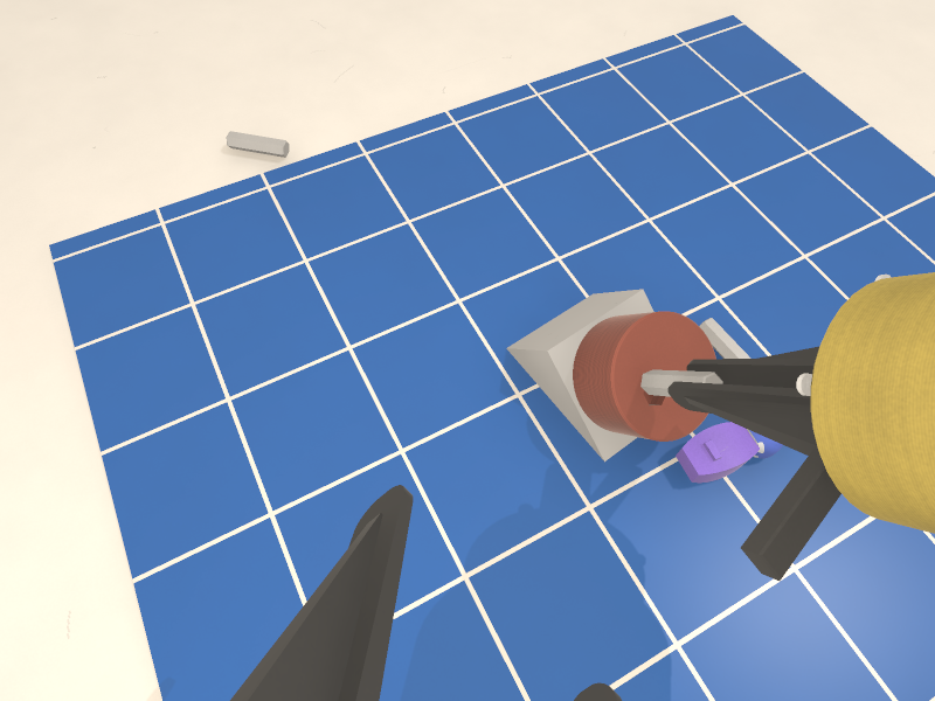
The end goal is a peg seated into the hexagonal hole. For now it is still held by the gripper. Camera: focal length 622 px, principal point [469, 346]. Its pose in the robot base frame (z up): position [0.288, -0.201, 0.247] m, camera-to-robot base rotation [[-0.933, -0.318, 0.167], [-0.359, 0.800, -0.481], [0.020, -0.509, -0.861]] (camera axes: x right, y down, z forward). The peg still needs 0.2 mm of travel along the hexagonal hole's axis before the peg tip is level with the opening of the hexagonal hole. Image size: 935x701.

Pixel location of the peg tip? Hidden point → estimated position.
[649, 382]
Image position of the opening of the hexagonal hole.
[655, 392]
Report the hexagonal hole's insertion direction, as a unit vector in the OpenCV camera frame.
[-0.35, 0.01, 0.94]
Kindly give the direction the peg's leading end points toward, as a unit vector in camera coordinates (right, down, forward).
[-0.35, 0.01, 0.94]
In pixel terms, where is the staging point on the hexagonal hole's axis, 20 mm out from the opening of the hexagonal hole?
[691, 396]
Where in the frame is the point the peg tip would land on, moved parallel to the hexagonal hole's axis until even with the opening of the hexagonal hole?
[649, 382]
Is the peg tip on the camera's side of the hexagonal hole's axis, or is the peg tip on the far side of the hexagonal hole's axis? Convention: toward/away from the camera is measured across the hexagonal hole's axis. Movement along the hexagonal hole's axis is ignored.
camera's side
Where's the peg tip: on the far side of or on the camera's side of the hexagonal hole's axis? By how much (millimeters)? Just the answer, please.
2.9 mm to the camera's side
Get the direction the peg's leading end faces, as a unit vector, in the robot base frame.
[0.48, -0.31, -0.82]
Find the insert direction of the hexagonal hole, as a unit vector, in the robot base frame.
[0.48, -0.31, -0.82]
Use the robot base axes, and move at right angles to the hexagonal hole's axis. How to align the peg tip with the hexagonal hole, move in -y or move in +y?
+y
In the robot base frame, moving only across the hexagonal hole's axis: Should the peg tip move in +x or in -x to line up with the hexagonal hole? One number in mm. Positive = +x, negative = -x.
-3.4
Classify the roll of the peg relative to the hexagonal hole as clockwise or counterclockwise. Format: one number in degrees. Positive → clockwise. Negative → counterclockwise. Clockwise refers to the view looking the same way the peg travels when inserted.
-19
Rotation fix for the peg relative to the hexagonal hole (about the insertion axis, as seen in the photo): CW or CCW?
CW
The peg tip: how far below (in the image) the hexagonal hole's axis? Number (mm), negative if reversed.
-3.8
